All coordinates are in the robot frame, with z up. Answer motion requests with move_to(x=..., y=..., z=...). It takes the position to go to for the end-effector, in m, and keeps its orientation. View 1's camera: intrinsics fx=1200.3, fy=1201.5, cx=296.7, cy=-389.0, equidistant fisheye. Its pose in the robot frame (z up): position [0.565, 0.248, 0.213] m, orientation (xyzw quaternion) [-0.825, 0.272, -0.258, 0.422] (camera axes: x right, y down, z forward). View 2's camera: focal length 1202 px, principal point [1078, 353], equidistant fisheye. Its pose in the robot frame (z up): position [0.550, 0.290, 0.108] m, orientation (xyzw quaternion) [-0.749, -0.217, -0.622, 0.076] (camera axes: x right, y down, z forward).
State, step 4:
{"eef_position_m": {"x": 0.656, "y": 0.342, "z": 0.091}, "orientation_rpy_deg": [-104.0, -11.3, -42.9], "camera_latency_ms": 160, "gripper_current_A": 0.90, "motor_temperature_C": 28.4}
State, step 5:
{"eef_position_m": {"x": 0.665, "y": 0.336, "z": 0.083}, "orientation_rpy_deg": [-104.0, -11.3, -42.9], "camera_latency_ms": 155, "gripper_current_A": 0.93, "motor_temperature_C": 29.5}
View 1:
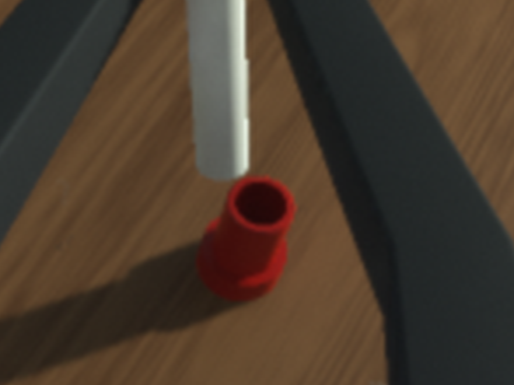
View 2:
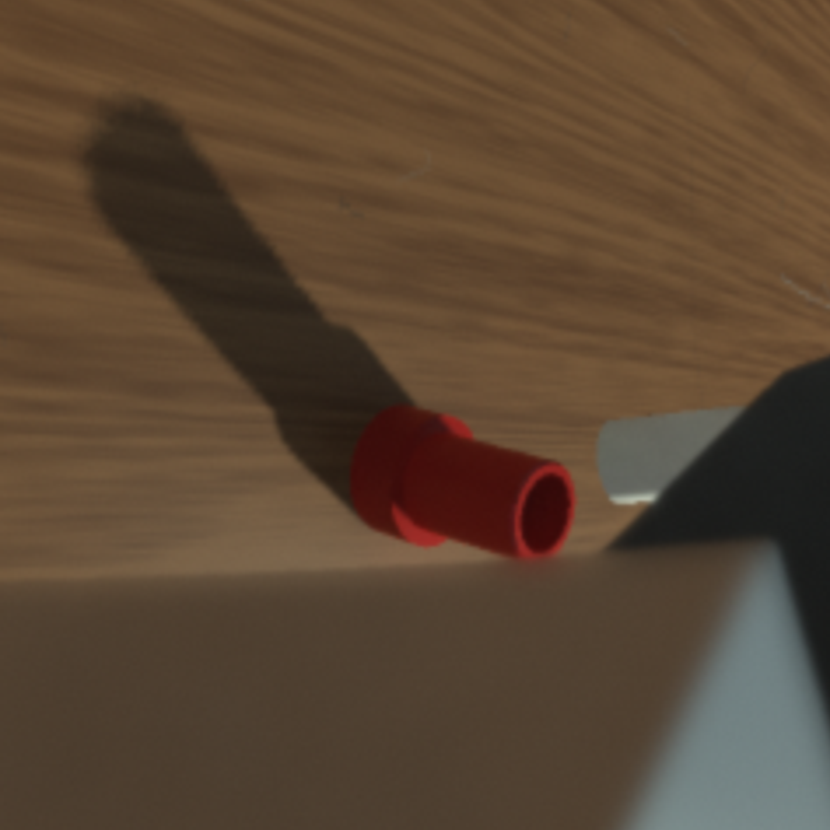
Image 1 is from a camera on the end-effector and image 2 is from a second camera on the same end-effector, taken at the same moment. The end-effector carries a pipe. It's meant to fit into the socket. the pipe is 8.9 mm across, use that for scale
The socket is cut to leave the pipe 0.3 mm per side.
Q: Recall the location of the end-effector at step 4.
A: {"x": 0.656, "y": 0.342, "z": 0.091}

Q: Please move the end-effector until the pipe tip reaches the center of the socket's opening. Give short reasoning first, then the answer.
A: Now at {"x": 0.665, "y": 0.336, "z": 0.083}
Move by {"x": 0.005, "y": -0.007, "z": -0.010}
x: 0.665 + 0.005 = 0.670
y: 0.336 - 0.007 = 0.329
z: 0.083 - 0.010 = 0.073
Answer: move_to(x=0.670, y=0.329, z=0.073)
